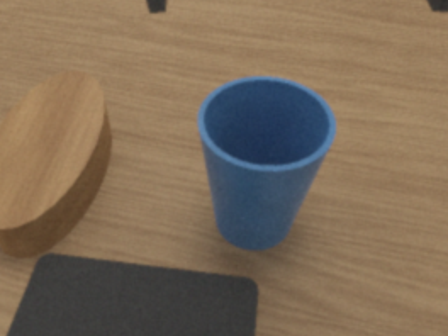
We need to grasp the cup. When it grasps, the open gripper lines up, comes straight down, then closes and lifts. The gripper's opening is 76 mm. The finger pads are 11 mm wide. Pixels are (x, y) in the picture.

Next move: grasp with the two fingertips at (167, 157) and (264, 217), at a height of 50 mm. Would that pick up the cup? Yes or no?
No
